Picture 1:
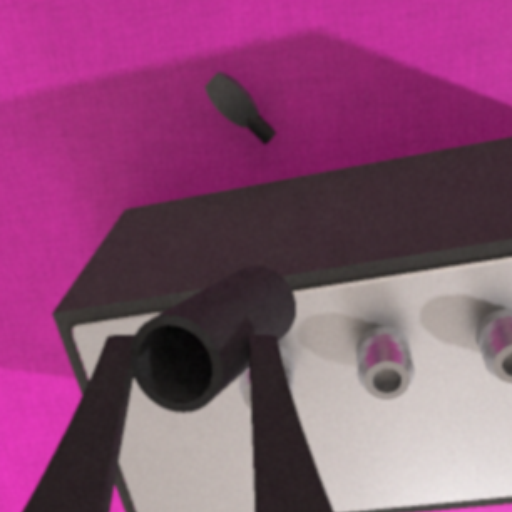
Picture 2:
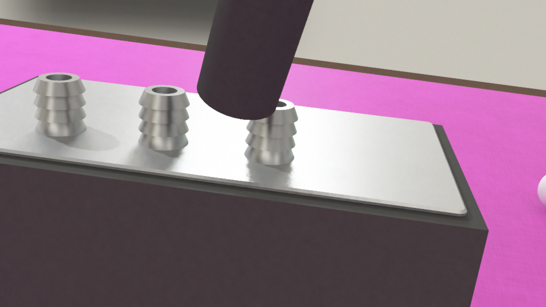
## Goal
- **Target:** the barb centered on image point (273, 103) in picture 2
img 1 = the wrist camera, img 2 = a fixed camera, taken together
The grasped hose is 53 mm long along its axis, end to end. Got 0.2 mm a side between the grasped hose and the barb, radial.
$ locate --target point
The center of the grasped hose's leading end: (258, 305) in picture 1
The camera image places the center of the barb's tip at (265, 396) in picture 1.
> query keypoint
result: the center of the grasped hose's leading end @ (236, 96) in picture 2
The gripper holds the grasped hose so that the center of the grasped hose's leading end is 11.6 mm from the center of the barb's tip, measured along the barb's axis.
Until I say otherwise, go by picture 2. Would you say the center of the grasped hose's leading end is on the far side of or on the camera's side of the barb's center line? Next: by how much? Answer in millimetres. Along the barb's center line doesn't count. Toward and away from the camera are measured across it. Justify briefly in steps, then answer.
Picture 2: leading end at (236, 96), barb at (273, 103)
Picture 1: leading end at (258, 305), barb at (265, 396)
Let g be the gap along the axis, d the offset away from picture 2's camera, and s the offset to the right in picture 2
s ≈ -11.4 mm
In picture 2 it looks 1.0 mm out along the axis: 0.96 g + 0.28 d + 0.01 s = 1.0
In picture 1 it looks -25.0 mm out along the axis: 0.55 g + 0.76 d + 0.36 s = -25.0
Solving: g = 11.6 mm, d = -35.9 mm
Final answer: 35.9 mm to the camera's side
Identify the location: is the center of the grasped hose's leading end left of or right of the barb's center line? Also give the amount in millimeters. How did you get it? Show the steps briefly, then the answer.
Leading end at (236, 96), barb at (273, 103)
Gap along the axis ≈ 11.6 mm
Pushed straight on, it lands at (234, 135)
Its miss has a component of 36.7 px left
Scale that way ≈ 3.22 px/mm
Offset = 36.7 / 3.22 = 11.4 mm
Final answer: 11.4 mm left
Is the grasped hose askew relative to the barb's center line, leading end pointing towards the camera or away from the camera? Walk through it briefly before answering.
If it were straight, the grasped hose would be seen about 74° from end-on
It's seen about 59° from end-on
Its tail end leans 74 - 59 = 15° towards the camera, so its leading end points away from the camera
Final answer: away
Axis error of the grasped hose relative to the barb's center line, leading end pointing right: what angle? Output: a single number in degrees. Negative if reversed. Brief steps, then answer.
Leading end at (236, 96)
20 mm back along its center line: (256, 31)
If it were straight, that would be at (241, 23)
The difference has a component of 15.3 px right
At about 3.87 px/mm, that's 15.3 / 3.87 = 4.0 mm
Its tail end leans asin(4.0 / 20) = 12° that way, so its leading end points left
Final answer: -12
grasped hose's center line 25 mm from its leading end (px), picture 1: (223, 329)
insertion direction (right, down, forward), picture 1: [0.11, -0.48, 0.87]
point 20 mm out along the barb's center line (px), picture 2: (279, 44)
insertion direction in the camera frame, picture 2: [-0.09, 0.93, 0.36]
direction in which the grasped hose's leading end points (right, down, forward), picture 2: [-0.28, 0.77, 0.57]
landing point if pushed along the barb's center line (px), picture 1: (261, 288)
